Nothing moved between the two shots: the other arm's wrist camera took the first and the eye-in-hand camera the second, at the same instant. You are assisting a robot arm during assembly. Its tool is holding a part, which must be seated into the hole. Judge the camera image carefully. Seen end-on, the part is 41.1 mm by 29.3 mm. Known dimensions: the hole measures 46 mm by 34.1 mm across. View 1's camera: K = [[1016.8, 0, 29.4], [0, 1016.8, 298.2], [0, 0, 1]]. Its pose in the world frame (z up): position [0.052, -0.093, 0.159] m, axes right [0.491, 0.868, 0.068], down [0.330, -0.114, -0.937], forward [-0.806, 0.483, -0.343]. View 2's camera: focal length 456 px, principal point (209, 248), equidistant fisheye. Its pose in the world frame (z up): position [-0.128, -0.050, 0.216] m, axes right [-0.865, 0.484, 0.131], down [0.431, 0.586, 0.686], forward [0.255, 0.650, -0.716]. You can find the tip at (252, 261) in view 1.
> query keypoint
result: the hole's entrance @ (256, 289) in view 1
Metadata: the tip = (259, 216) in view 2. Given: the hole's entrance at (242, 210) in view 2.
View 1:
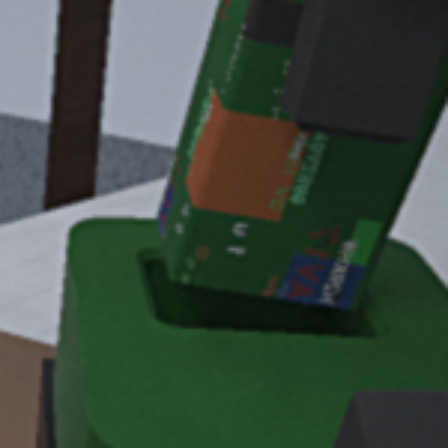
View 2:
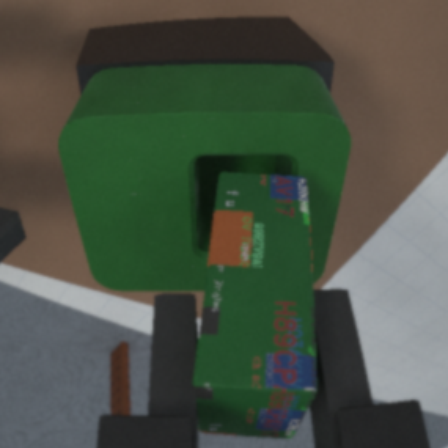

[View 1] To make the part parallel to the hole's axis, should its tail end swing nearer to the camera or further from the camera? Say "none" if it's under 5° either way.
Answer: none
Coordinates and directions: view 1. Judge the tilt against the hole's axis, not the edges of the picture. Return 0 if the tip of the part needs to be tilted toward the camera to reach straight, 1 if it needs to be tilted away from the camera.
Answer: 0
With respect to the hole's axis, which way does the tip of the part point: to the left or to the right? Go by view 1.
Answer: left
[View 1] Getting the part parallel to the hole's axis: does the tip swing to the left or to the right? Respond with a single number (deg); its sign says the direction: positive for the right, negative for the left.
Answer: +8
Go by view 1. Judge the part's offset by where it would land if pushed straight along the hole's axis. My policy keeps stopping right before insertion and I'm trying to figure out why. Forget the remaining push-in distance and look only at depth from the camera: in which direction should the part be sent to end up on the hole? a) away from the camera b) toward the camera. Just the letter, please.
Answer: b
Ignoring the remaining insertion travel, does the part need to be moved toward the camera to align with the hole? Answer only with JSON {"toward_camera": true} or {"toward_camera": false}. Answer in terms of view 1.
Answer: {"toward_camera": true}
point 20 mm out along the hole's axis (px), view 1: (273, 204)
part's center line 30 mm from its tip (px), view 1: (296, 138)
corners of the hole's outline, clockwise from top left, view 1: (143, 249), (339, 261), (386, 334), (161, 321)
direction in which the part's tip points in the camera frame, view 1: [-0.18, 0.82, 0.54]
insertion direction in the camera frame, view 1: [-0.07, 0.88, 0.47]
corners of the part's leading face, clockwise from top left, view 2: (220, 172), (305, 177), (292, 254), (220, 249)
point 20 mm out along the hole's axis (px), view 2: (245, 248)
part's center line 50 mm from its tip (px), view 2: (254, 339)
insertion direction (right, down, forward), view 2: [0.00, -0.69, 0.72]
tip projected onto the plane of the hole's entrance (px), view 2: (258, 210)
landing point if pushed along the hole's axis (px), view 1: (249, 276)
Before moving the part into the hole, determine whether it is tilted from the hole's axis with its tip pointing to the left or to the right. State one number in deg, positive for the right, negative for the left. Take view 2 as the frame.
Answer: +6
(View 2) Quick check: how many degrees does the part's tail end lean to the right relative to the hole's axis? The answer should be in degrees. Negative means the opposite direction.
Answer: -6
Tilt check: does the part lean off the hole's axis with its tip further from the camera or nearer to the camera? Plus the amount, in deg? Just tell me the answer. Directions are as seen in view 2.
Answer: nearer, 6°
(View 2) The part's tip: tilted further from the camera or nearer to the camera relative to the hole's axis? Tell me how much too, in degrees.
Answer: nearer, 6°
